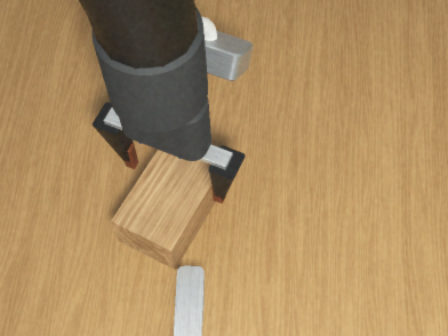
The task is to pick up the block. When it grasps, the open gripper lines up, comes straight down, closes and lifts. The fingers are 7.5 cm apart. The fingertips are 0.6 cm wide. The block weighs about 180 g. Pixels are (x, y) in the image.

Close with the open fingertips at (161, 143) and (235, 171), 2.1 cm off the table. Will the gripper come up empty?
No.
